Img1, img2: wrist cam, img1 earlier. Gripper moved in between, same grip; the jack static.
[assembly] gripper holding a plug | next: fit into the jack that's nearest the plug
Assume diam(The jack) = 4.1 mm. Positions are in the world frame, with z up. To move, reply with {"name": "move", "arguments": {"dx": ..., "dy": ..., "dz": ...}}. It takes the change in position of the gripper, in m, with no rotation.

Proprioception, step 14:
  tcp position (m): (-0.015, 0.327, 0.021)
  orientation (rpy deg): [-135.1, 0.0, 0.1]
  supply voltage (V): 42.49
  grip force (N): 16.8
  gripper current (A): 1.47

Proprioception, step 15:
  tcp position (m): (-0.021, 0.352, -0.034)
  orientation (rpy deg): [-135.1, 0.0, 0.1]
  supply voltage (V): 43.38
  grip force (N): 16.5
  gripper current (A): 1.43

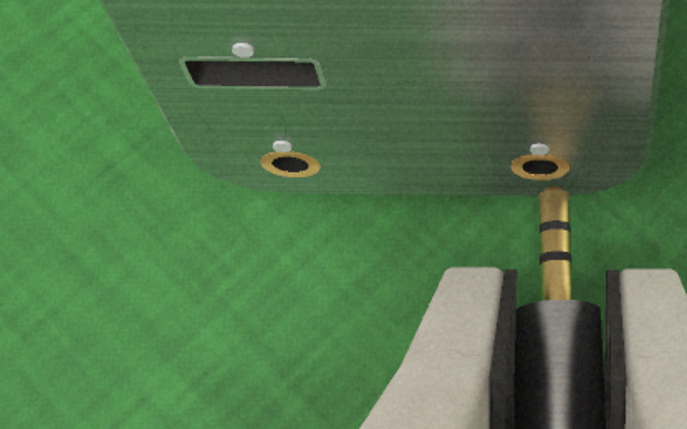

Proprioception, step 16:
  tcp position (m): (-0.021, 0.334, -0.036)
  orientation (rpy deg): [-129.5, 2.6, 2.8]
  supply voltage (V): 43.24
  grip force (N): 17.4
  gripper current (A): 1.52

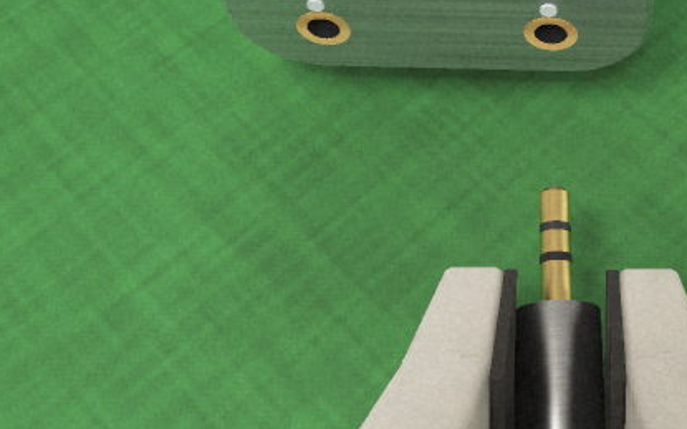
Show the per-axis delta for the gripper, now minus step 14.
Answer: (-0.006, 0.007, -0.057)

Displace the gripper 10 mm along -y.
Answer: {"name": "move", "arguments": {"dx": 0.000, "dy": -0.010, "dz": 0.000}}
